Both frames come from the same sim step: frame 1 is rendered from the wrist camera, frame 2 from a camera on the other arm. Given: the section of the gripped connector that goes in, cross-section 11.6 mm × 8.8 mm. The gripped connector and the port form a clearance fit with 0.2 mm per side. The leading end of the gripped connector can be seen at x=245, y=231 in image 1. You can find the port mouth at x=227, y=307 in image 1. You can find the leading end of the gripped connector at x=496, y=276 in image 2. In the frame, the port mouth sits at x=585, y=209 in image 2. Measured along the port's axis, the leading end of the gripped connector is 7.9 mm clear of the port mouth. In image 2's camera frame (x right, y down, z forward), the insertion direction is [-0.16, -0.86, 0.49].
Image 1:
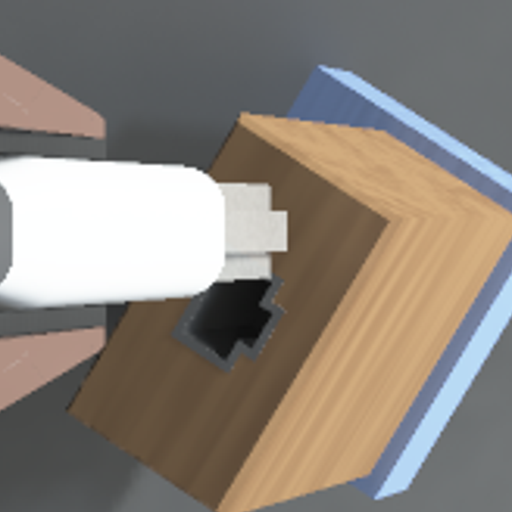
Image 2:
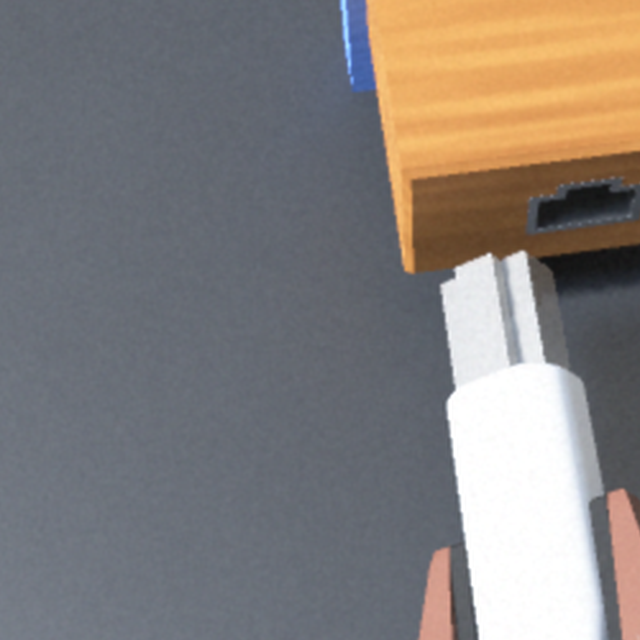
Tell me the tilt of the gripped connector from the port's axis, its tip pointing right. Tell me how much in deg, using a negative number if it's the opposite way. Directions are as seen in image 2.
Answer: 1

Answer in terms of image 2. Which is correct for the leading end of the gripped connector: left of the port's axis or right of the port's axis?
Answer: Left

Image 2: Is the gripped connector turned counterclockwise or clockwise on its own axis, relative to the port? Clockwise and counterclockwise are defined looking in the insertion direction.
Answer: Counterclockwise

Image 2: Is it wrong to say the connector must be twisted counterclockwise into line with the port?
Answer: Yes

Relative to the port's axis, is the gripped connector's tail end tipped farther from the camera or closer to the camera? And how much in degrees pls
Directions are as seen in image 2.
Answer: 2° closer

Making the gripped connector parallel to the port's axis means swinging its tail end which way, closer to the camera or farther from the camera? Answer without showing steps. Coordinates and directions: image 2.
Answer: Farther

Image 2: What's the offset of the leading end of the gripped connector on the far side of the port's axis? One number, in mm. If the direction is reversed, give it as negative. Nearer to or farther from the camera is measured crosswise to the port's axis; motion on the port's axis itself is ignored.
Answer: -2.8

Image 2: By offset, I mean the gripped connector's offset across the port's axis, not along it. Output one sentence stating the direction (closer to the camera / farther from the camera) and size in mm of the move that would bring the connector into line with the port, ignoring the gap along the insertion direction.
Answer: Move it 2.8 mm farther from the camera.
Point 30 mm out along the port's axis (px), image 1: x=65, y=321
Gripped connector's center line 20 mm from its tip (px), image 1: x=147, y=232
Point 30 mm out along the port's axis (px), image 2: x=635, y=438
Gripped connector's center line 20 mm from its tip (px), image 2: x=521, y=431
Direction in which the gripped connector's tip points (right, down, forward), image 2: [-0.14, -0.84, 0.52]
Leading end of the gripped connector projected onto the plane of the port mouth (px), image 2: x=485, y=218
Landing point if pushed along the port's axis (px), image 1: x=280, y=231

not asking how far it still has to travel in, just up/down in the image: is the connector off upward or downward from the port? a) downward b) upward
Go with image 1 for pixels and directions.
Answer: b
